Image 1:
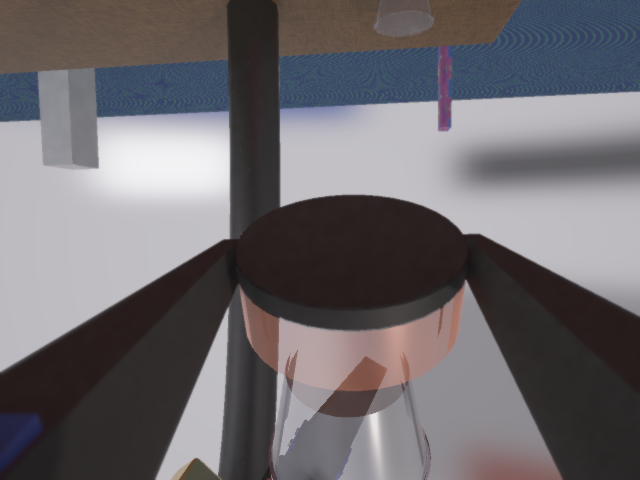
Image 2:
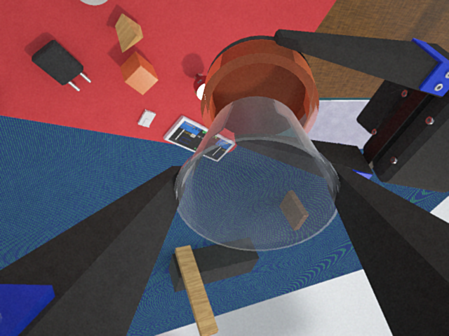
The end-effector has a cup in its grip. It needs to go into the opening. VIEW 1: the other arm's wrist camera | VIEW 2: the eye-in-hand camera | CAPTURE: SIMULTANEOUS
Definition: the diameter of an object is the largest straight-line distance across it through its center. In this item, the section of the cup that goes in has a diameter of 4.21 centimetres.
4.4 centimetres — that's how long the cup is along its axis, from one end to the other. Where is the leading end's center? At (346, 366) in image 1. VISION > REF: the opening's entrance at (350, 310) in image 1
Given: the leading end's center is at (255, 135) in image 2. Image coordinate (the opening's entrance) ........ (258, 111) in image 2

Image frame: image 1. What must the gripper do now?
It's lined up and straight, so guide it straight in.
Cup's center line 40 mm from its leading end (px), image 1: (348, 443)
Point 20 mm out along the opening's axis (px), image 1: (351, 358)
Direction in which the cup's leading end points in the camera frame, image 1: [-0.04, -0.87, -0.49]
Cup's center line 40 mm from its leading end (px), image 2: (255, 196)
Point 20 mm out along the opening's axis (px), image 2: (259, 132)
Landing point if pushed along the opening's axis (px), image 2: (254, 107)
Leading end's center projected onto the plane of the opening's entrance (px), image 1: (345, 304)
